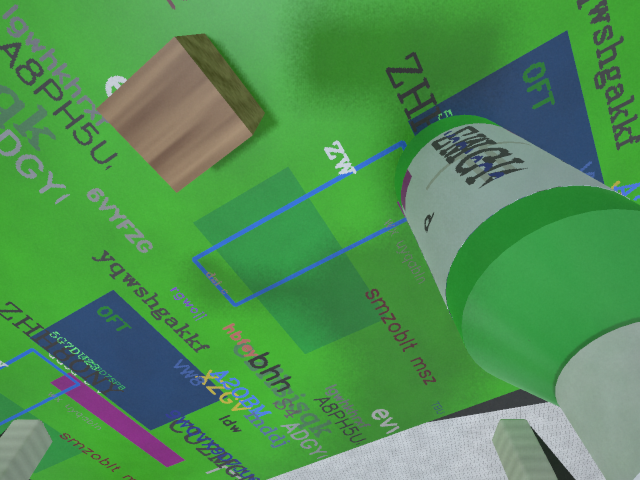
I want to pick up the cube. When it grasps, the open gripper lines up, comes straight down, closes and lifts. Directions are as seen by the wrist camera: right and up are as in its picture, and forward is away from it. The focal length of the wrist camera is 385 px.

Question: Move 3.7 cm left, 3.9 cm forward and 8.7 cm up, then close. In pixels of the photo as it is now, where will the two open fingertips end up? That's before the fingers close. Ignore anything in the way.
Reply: (22, 120) and (338, 123)

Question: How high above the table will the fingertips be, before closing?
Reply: 1.9 cm

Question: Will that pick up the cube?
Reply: Yes.

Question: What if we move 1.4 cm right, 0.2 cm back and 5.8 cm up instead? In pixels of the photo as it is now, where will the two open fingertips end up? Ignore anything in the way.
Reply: (100, 189) and (554, 192)

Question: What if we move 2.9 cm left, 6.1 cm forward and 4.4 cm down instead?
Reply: (82, 465) and (354, 464)

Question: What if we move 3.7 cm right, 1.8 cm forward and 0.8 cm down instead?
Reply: (218, 426) and (592, 426)

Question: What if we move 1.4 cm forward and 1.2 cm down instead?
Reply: (84, 449) and (471, 448)
